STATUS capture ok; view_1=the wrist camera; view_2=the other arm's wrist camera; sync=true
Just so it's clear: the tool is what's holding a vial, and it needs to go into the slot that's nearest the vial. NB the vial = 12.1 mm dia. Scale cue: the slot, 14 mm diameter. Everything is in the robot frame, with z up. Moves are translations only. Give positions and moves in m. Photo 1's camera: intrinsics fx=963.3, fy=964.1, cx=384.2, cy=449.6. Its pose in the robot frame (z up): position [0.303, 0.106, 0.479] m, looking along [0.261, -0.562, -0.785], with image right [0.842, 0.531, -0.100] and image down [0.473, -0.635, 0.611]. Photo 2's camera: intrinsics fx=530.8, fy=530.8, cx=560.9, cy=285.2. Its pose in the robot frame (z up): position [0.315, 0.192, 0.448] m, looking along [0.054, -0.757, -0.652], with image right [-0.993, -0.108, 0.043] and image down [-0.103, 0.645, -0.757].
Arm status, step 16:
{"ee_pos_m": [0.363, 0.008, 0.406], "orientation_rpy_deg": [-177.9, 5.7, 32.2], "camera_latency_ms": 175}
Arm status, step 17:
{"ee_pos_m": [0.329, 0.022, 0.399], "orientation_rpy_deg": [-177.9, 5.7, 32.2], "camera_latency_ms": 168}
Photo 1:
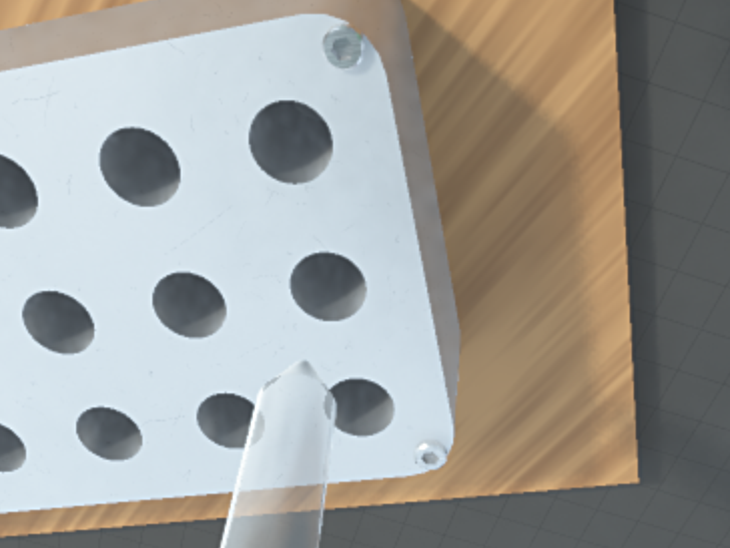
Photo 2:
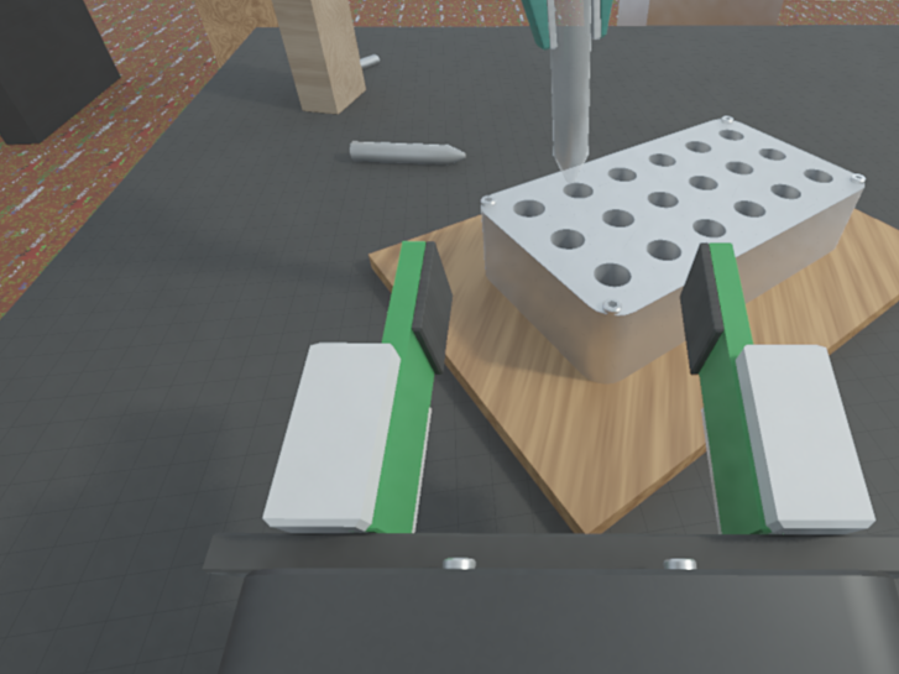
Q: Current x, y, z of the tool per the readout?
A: [0.329, 0.022, 0.399]

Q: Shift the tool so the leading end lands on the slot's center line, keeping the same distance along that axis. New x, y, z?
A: [0.329, 0.023, 0.399]
